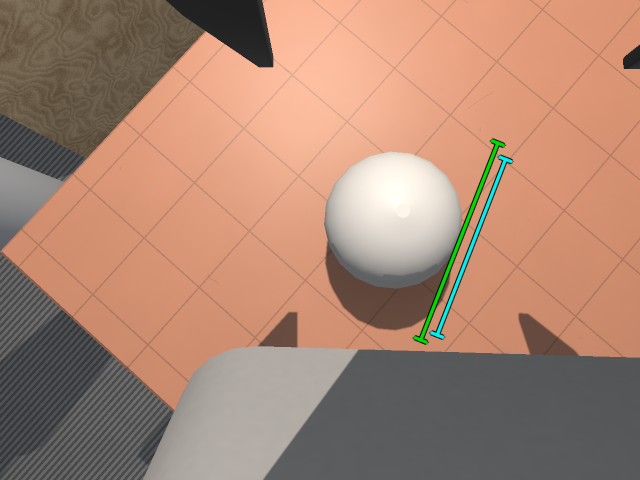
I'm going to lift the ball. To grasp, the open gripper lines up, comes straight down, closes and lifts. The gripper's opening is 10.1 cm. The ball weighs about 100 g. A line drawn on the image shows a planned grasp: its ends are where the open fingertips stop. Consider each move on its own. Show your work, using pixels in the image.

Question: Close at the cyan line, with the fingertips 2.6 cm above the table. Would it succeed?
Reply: Open fingertips: (437, 335) and (505, 159)
Way in: clear.
Between the pads: nothing. They close 0.8 cm to the side of it.
Answer: No.

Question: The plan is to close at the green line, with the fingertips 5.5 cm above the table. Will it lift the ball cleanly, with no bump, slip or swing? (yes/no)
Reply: Open fingertips: (420, 339) and (497, 143)
Way in: clear.
Between the pads: nothing. They close 0.1 cm to the side of it.
Answer: no
